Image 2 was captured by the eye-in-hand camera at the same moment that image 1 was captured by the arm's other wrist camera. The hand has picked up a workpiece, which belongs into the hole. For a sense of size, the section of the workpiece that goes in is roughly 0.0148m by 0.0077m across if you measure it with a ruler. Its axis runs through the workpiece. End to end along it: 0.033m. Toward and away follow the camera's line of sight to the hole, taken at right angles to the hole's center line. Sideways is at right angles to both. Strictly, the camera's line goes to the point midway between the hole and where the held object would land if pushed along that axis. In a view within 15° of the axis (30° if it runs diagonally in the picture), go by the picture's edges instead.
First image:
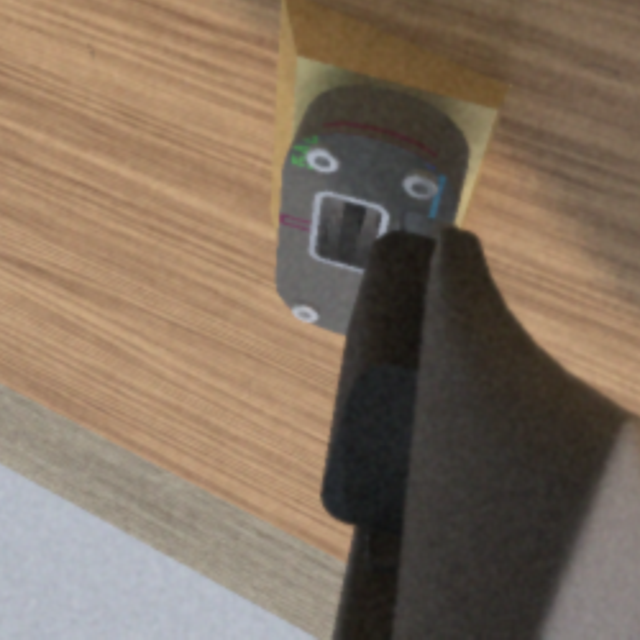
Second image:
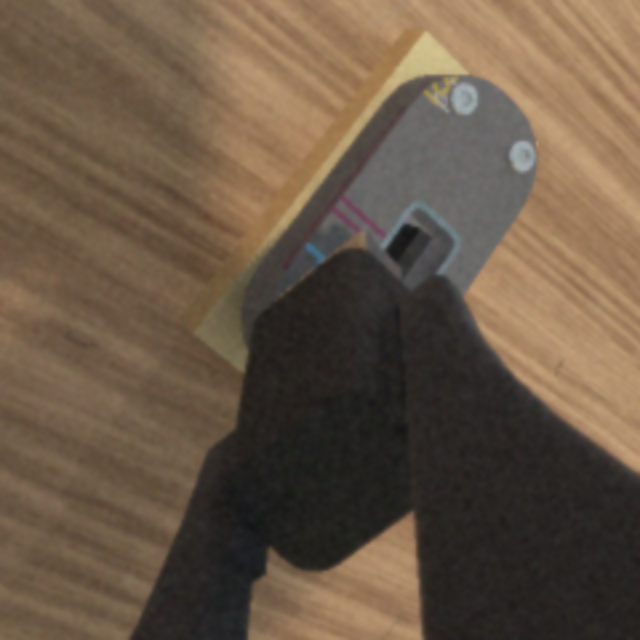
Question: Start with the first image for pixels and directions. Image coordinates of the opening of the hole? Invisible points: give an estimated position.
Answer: (347, 234)
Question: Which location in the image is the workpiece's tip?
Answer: (415, 268)
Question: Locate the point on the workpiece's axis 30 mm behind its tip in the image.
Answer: (408, 434)
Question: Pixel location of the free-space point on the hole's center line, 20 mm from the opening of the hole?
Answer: (301, 368)
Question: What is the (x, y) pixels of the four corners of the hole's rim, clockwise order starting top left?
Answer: (321, 193), (383, 210), (370, 271), (314, 255)
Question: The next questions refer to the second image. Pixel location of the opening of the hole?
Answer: (404, 270)
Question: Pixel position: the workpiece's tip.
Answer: (338, 285)
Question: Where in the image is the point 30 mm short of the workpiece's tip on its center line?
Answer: (334, 461)
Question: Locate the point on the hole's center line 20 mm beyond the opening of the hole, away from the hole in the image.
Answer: (487, 305)
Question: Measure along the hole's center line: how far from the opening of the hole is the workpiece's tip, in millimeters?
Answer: 7 mm
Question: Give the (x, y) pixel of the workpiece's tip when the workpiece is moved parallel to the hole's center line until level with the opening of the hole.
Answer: (315, 273)
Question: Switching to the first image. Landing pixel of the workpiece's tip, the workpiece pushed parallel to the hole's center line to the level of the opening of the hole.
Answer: (427, 221)
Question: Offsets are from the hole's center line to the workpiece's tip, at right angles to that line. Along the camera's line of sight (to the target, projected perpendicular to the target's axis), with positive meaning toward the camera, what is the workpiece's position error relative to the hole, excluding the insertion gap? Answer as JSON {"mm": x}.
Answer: {"mm": 8}
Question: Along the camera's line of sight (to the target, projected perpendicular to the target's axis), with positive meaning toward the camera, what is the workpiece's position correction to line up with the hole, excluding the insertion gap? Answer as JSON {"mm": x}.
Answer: {"mm": -8}
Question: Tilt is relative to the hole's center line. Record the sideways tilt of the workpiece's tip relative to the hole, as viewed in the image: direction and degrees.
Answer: Left, 4.9°
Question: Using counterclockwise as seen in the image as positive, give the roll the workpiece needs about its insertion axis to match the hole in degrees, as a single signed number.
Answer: 3.7
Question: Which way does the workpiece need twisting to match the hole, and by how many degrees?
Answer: Counterclockwise, 3.7°
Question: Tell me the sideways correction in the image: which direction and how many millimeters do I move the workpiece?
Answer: Left, 10 mm
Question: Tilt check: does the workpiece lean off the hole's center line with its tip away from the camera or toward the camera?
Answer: Away
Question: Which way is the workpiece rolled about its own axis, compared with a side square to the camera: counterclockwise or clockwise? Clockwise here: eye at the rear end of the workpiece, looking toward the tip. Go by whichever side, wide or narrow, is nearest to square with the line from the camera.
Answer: Clockwise
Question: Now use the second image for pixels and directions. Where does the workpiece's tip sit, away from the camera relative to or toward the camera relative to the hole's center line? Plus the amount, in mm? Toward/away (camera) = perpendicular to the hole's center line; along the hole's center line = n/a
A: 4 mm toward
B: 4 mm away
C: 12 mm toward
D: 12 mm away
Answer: C
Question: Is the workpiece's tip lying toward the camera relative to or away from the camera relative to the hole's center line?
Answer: Toward
